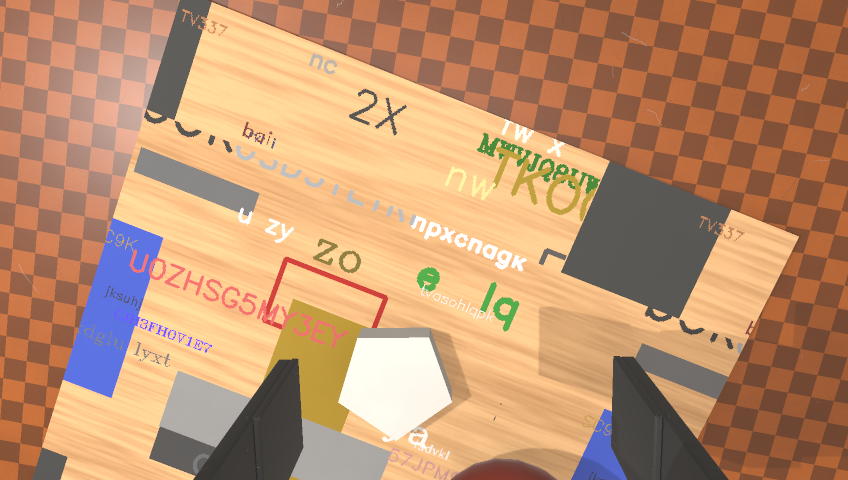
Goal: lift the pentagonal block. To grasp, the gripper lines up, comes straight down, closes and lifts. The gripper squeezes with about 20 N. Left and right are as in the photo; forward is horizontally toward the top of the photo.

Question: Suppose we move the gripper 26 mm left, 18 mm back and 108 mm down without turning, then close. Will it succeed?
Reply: Yes
